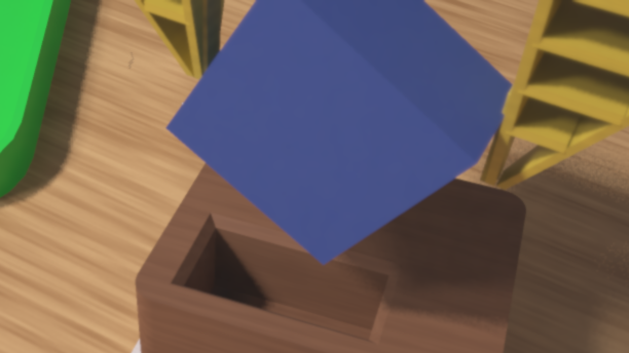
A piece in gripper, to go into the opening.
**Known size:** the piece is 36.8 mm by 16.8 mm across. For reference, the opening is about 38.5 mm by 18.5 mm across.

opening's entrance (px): (288, 273)
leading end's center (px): (269, 167)
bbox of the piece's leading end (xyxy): [165, 72, 364, 265]
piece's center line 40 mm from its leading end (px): (393, 46)
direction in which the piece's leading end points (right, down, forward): [-0.43, 0.31, 0.85]
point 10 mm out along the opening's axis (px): (293, 238)
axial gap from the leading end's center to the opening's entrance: 26 mm
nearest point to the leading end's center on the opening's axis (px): (300, 175)
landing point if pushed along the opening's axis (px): (261, 266)
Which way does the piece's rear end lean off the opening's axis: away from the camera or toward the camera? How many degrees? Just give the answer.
toward, 20°
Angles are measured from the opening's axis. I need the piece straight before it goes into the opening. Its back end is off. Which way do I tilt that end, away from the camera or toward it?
Away from the camera.
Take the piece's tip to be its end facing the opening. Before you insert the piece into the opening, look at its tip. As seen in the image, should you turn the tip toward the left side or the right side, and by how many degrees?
The right side, 24 degrees
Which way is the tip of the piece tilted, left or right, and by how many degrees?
Left, 24 degrees
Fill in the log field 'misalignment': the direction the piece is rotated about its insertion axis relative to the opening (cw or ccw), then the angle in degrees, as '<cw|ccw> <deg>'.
cw 9
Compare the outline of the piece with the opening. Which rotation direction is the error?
Clockwise
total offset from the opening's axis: 6 mm
